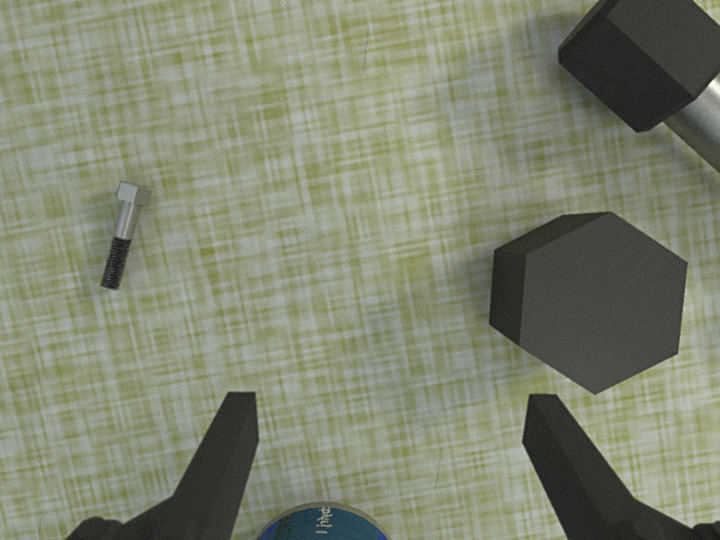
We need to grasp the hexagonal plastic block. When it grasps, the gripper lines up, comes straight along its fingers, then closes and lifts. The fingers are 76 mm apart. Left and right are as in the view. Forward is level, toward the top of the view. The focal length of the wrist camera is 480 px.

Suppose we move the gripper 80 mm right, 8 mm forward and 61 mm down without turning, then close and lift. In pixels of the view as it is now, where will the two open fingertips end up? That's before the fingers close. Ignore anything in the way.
[483, 338] and [667, 340]

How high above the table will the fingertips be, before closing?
21 mm

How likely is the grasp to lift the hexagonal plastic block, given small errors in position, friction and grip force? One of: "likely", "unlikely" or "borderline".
likely
